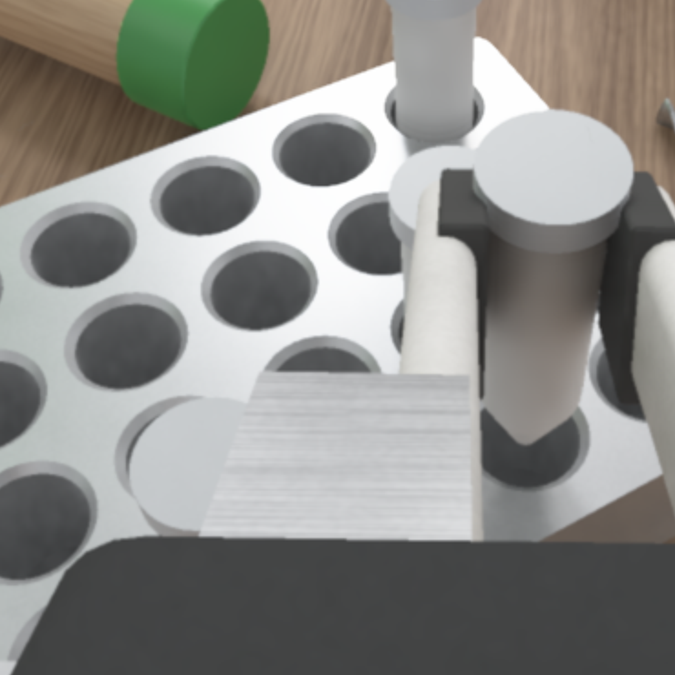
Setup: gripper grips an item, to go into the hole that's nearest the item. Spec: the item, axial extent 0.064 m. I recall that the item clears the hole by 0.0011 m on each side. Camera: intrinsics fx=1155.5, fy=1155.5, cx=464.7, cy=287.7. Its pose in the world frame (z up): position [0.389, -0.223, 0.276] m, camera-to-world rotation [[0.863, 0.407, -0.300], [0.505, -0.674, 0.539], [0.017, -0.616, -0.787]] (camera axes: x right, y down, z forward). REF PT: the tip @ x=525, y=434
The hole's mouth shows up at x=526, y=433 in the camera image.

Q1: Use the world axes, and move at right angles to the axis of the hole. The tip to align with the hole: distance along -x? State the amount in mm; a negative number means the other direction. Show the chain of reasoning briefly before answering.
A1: Move right ≈ 0.1 mm, along [0.92, 0.39, 0.00]
Move to the far side ≈ 0.8 mm, along [-0.39, 0.92, 0.00]
x: 0.1 × 0.92 + 0.8 × -0.39 = -0.2 mm
=> +0.2
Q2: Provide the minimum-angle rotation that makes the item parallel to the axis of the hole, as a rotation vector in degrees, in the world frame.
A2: [0, 0, 0]
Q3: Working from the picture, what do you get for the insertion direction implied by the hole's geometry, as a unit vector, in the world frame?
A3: [0.00, 0.00, -1.00]
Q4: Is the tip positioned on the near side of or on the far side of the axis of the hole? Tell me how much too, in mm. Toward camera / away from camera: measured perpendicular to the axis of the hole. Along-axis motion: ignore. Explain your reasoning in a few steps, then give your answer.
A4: Tip at x=525, y=434, hole at x=526, y=433
Gap along the axis ≈ 1.3 mm
Pushed straight in, it lands at x=524, y=437
Its miss has a component of 4.1 px to the near side
Scale that way ≈ 5.13 px/mm
Offset = 4.1 / 5.13 = 0.8 mm
=> 0.8 mm to the near side
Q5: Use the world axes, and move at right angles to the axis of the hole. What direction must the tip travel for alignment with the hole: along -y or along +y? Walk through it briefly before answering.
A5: Move right ≈ 0.1 mm, along [0.92, 0.39, 0.00]
Move to the far side ≈ 0.8 mm, along [-0.39, 0.92, 0.00]
y: 0.1 × 0.39 + 0.8 × 0.92 = 0.8 mm
=> +y
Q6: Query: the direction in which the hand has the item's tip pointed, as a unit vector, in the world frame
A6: [0.00, 0.00, -1.00]
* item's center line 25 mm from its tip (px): x=534, y=348
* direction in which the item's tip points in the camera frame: [-0.01, 0.62, 0.79]
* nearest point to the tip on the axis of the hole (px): x=526, y=430
